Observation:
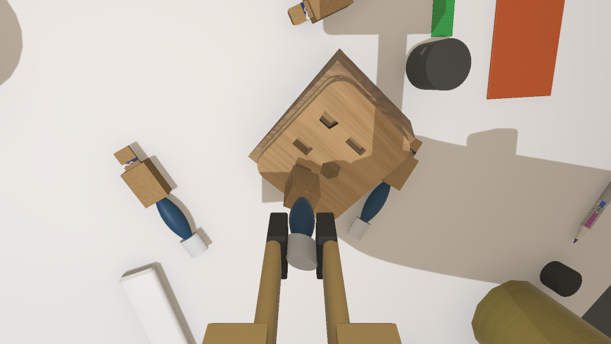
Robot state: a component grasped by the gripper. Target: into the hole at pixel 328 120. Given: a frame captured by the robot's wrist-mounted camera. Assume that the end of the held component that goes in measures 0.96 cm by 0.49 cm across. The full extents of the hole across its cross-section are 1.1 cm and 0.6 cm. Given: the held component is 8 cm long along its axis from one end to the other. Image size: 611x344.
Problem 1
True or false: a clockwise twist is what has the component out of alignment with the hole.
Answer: False

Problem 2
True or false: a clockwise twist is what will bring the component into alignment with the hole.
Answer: True

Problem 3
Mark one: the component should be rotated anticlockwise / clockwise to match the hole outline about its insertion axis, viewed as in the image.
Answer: clockwise

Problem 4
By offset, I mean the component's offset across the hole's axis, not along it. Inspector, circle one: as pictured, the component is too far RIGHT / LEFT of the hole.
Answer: Left

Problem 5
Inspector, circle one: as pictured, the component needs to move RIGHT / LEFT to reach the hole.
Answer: Right

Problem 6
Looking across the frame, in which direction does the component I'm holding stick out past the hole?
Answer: To the left.

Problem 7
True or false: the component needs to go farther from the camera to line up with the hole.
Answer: False

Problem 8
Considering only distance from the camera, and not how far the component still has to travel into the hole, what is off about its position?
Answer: It is too far from the camera

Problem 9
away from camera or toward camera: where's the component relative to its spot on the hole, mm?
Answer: away from camera, 27.9 mm
